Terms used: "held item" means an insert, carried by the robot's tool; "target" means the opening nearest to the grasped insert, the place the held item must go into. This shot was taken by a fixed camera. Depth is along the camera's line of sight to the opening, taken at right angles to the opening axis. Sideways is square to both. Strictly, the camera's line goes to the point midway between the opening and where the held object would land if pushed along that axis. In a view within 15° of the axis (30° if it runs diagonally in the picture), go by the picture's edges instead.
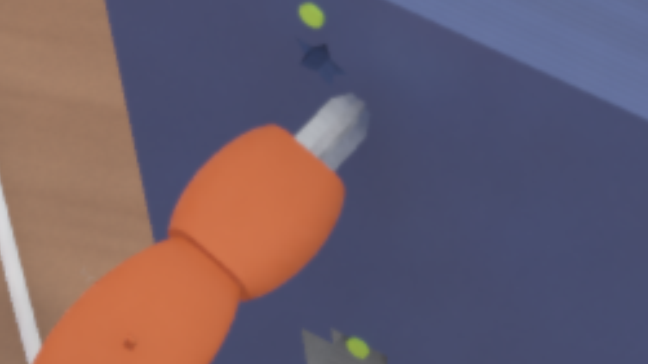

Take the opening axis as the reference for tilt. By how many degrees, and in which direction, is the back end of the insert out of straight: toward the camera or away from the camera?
8.0°, away from the camera

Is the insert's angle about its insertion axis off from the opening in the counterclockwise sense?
No.

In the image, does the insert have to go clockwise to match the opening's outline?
No.

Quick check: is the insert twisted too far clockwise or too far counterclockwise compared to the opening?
clockwise

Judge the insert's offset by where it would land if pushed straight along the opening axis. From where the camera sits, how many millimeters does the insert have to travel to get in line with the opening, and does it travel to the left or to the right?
4 mm, to the left

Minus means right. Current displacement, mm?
-4 mm
